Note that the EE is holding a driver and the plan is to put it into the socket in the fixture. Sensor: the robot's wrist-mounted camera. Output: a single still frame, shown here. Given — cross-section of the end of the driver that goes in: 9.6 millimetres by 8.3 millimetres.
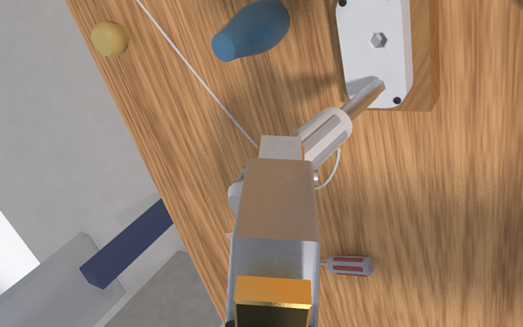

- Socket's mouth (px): [378, 41]
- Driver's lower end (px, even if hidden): [378, 85]
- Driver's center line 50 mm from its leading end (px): [335, 123]
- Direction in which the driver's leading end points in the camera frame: [0.62, -0.51, 0.59]
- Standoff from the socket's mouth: 9.5 mm
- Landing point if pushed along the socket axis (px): [383, 79]
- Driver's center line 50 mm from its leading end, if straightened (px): [346, 125]

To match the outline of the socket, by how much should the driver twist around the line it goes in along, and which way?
Anticlockwise, 17°.

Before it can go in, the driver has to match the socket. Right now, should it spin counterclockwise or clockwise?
counterclockwise

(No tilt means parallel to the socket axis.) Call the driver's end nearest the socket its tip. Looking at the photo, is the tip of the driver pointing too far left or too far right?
It's pointing too far right.

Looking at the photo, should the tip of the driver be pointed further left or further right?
It should be pointed further left.

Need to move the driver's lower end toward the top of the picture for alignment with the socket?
Yes

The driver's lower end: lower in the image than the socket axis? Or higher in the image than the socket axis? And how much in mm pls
Lower, 22.3 mm
